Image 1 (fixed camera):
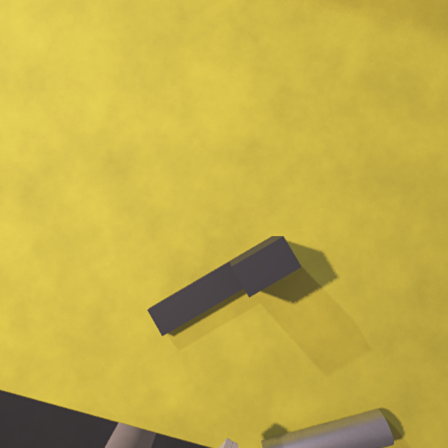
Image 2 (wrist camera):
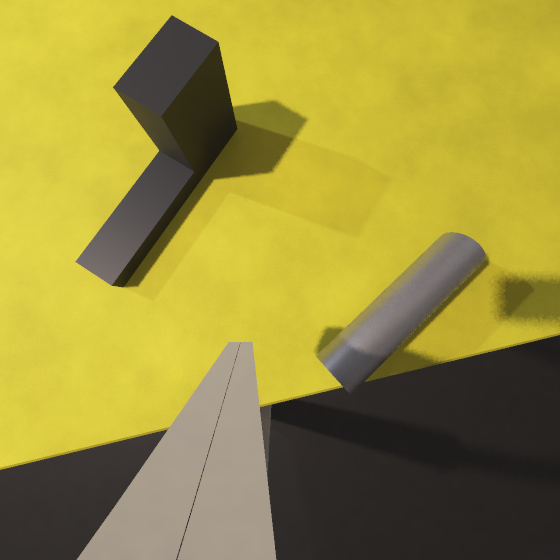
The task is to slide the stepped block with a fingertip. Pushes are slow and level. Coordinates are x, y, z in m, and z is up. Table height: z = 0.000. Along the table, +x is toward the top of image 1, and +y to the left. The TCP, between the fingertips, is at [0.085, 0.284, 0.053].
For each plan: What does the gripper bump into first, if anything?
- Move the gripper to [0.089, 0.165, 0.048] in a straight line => Nothing
